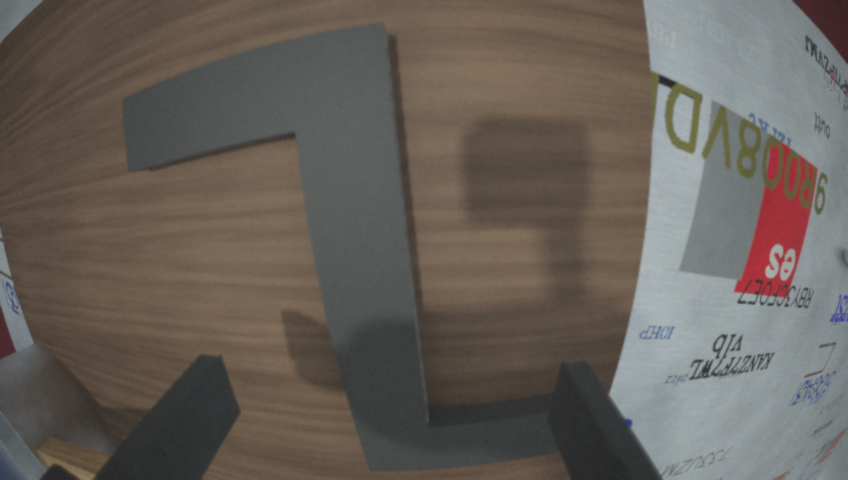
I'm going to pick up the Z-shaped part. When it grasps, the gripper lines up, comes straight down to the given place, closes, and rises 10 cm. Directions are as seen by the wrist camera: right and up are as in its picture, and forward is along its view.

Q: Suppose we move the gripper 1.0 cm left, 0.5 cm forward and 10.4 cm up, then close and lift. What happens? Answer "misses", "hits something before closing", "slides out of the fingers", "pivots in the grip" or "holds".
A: hits something before closing
